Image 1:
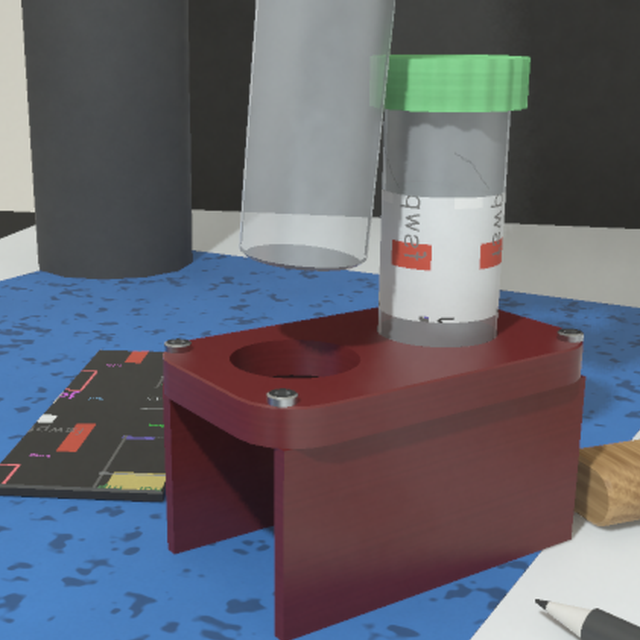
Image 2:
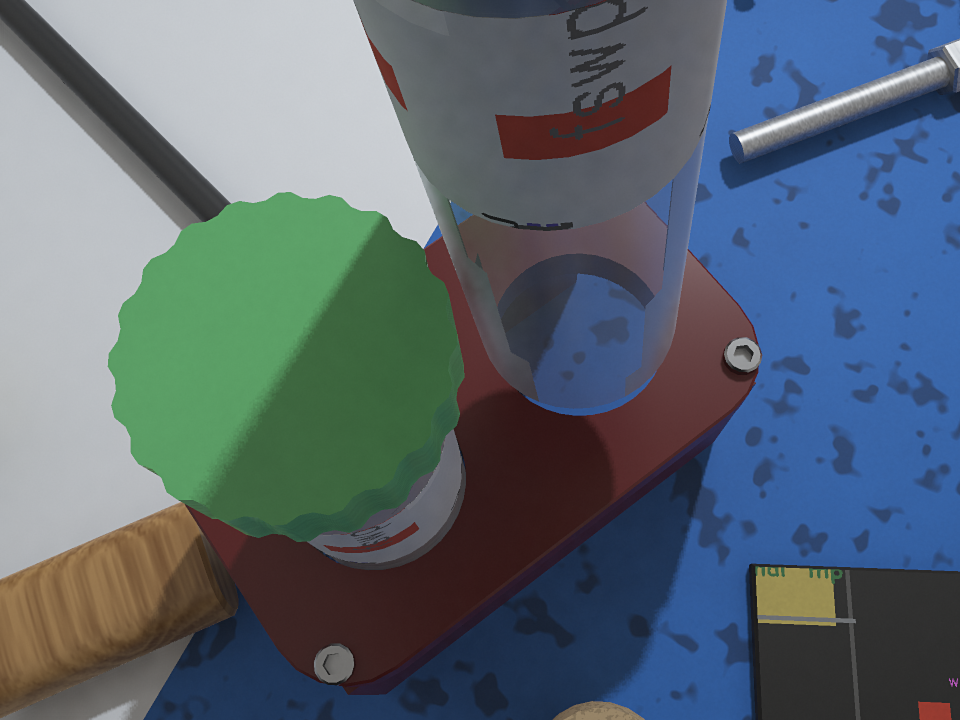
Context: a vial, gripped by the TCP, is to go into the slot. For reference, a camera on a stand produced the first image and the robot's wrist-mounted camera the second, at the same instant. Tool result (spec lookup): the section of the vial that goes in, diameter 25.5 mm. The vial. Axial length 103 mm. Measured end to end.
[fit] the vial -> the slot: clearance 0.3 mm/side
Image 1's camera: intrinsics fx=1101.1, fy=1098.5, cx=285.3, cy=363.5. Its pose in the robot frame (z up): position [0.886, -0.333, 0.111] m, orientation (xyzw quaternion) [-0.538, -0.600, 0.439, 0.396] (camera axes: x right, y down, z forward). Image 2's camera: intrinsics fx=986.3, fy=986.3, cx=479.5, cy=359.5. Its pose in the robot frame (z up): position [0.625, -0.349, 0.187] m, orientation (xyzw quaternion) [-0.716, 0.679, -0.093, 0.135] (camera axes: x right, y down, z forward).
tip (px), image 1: (302, 257)
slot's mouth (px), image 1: (295, 358)
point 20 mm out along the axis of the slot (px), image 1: (295, 259)
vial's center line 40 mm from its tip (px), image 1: (321, 48)
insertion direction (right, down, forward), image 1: [0.00, 0.95, 0.30]
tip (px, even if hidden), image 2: (576, 317)
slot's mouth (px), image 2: (578, 332)
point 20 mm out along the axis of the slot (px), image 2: (585, 279)
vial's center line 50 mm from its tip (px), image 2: (553, 99)
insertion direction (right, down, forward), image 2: [0.05, 0.32, 0.95]
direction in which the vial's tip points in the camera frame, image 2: [0.13, 0.32, 0.94]
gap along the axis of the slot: 19.5 mm
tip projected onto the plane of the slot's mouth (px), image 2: (571, 364)
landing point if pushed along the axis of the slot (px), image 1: (301, 350)

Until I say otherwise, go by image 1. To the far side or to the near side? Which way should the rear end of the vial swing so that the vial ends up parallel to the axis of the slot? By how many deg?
far side, 0.6°

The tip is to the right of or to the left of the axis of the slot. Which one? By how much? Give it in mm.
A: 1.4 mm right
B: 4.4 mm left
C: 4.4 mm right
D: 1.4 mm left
A

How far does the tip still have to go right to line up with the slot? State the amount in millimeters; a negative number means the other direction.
-1.4

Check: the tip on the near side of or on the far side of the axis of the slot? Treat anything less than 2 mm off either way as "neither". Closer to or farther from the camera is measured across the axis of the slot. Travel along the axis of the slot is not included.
far side

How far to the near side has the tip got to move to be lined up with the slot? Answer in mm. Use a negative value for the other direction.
5.0

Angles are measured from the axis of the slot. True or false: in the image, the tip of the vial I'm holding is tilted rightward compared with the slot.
False

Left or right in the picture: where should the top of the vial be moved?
Left

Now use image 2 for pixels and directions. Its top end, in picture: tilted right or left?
left

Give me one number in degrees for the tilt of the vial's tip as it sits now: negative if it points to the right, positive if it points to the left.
-4.6°
